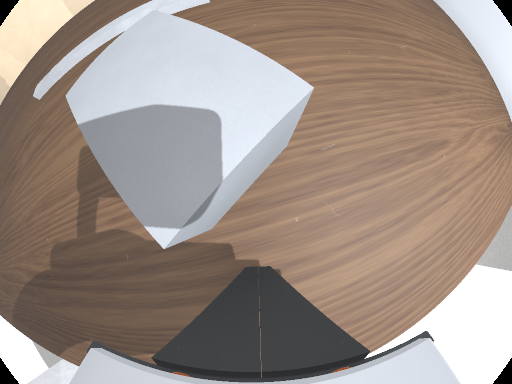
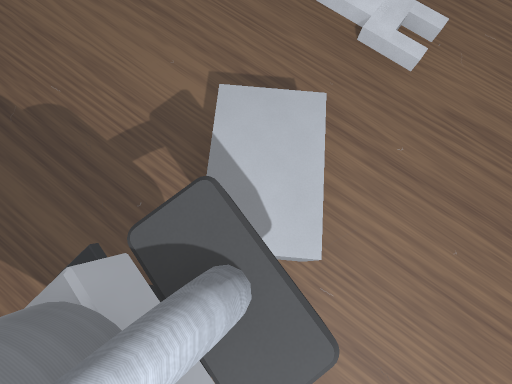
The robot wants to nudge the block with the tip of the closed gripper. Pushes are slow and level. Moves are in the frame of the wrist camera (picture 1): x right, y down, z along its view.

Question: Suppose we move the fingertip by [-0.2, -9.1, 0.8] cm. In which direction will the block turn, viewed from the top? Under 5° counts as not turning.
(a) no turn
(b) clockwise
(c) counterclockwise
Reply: c

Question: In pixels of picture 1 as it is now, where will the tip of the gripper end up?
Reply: [254, 107]

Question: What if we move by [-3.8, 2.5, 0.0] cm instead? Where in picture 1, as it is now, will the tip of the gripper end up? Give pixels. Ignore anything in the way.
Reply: [194, 307]
